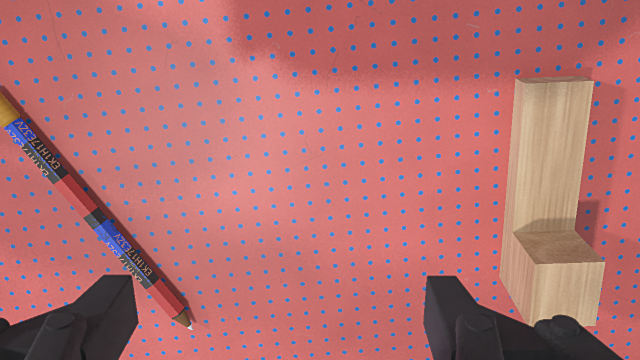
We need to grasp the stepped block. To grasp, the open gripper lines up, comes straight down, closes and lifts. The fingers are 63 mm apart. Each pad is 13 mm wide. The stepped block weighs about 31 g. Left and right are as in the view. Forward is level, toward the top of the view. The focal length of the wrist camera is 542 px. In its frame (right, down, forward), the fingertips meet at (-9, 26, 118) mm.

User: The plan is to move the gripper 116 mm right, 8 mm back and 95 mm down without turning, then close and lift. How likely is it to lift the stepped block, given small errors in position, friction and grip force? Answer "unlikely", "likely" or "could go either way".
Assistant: unlikely
